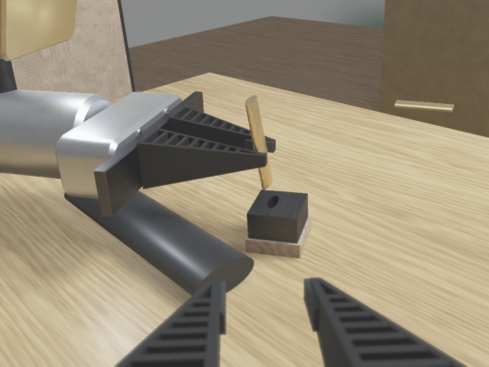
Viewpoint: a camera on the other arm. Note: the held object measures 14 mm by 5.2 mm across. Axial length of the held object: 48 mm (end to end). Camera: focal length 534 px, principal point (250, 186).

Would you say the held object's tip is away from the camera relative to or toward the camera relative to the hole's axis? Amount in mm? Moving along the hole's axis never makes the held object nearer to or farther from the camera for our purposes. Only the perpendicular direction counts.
away, 8.9 mm
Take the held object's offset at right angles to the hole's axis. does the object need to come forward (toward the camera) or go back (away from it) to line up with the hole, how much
forward, 8.9 mm
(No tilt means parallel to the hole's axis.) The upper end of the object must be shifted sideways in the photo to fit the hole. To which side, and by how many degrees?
Right, 7°
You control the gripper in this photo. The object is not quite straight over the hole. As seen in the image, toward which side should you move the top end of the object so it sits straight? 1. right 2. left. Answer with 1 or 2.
1
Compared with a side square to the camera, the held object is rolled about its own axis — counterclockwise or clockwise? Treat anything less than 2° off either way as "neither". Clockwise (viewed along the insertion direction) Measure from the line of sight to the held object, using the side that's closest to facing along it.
clockwise
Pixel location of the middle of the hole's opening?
(273, 201)
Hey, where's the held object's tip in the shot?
(267, 183)
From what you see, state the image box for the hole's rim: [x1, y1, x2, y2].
[267, 195, 279, 208]
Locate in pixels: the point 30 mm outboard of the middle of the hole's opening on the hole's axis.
(270, 149)
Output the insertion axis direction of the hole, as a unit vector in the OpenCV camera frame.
[0.06, 0.89, 0.45]
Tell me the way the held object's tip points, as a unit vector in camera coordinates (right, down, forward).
[0.18, 0.87, 0.45]
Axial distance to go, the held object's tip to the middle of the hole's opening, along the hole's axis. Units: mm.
6.6 mm
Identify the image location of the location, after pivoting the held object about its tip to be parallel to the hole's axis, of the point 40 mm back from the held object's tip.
(263, 112)
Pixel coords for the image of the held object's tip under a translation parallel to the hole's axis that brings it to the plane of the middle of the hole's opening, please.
(267, 194)
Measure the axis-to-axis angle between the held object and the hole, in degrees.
7°
